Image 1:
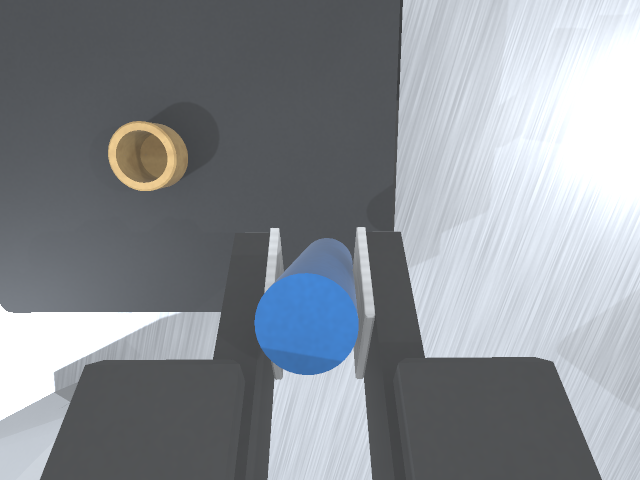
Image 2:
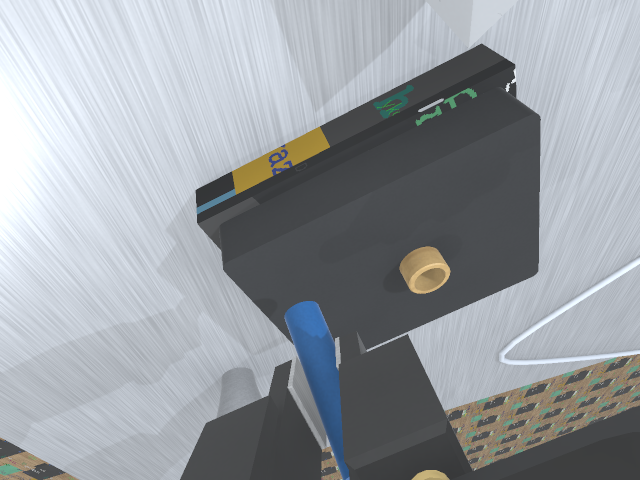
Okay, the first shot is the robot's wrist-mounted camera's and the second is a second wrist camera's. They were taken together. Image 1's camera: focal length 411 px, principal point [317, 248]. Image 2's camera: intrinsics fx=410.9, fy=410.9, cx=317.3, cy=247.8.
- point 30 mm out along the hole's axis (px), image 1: [47, 160]
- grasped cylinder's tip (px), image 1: [327, 263]
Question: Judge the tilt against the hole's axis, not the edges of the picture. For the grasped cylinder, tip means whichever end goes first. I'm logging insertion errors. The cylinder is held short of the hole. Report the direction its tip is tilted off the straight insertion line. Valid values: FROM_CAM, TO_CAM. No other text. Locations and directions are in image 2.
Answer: TO_CAM
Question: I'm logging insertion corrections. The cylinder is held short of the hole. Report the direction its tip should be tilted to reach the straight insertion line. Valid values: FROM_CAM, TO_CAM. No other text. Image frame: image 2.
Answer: FROM_CAM
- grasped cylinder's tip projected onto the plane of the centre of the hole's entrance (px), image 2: [296, 294]
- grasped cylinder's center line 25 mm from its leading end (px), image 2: [334, 395]
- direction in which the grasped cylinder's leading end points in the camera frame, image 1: [0.07, -0.10, 0.99]
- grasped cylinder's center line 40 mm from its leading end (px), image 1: [308, 316]
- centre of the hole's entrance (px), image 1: [141, 156]
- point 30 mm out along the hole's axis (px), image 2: [478, 361]
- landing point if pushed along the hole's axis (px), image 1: [326, 255]
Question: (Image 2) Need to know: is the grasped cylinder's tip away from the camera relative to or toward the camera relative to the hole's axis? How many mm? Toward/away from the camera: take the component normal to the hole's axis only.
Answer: toward, 19.1 mm
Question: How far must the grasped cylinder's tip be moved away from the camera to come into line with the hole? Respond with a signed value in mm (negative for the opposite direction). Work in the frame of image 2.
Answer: 19.1
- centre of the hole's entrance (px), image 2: [430, 279]
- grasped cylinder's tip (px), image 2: [301, 312]
